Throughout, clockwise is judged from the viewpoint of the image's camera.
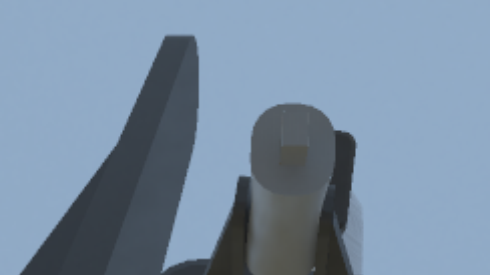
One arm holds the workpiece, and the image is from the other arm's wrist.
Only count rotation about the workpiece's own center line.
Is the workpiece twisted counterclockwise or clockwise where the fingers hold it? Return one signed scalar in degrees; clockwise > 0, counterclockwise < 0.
-5
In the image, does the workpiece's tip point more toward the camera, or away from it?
Toward
